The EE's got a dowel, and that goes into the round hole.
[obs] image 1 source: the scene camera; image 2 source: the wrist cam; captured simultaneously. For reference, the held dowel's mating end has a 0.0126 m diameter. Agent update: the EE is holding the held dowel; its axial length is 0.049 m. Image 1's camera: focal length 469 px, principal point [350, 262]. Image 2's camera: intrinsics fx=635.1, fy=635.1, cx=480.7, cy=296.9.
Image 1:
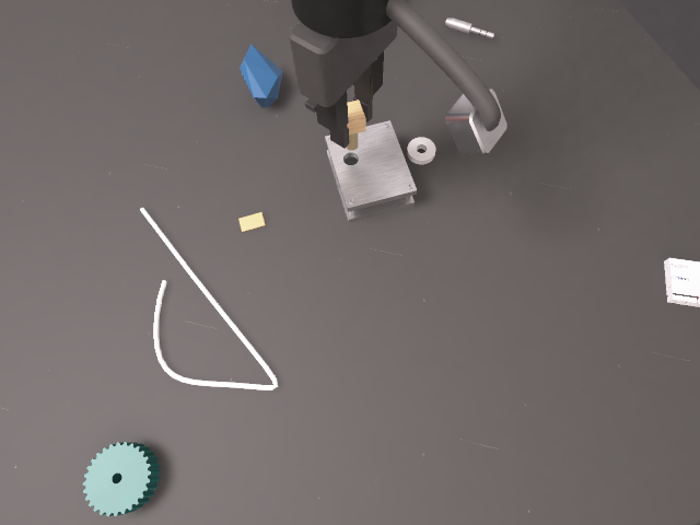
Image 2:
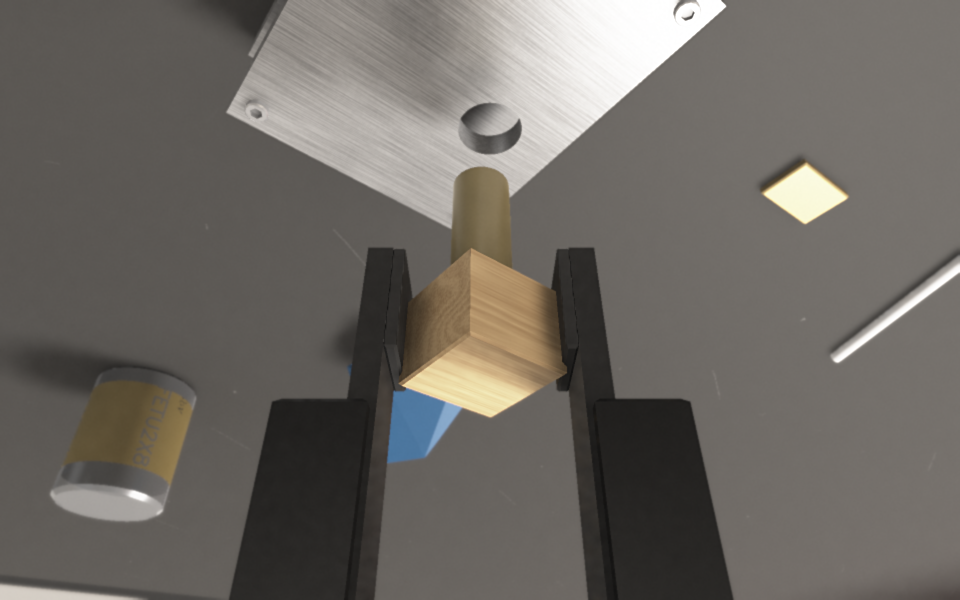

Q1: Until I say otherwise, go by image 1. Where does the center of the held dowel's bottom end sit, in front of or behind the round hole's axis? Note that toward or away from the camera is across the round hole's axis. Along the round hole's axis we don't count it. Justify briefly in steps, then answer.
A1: Image 1: tip at [351, 145], round hole at [350, 158]
Image 2: tip at [481, 188], round hole at [489, 129]
Let g be the gap along the axis, d the offset away from image 1's camera, and s the offset to the right in image 1
s ≈ 1.5 mm
In image 1 it looks 13.0 mm out along the axis: 0.57 g + 0.82 d = 13.0
In image 2 it looks -2.2 mm across the axis (right is positive): -0.79 d - 0.61 s = -2.2
Solving: g = 20.5 mm, d = 1.6 mm
So: behind

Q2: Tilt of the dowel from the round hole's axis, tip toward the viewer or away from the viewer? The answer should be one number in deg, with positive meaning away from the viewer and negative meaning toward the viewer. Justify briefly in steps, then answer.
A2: Tip at [351, 145]
30 mm back along its center line: [351, 125]
If it were straight, that would be at [351, 125]
The difference has a component of 0.2 px toward the viewer
At about 0.88 px/mm, that's 0.2 / 0.88 = 0.2 mm
Its rear end leans asin(0.2 / 30) = 0° that way
So: 0

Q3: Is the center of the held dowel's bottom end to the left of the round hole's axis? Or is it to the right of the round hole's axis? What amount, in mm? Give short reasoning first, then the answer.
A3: Tip at [351, 145], round hole at [350, 158]
Gap along the axis ≈ 20.6 mm
Pushed straight in, it lands at [352, 157]
Its miss has a component of 1.5 px to the right
Scale that way ≈ 0.98 px/mm
Offset = 1.5 / 0.98 = 1.5 mm
So: right, 1.5 mm
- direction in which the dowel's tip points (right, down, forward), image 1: [0.02, 0.37, 0.93]
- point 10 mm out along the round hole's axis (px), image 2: [490, 157]
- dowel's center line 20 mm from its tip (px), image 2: [481, 255]
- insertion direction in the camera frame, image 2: [0.00, -0.80, 0.60]
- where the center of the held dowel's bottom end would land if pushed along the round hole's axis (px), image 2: [481, 128]
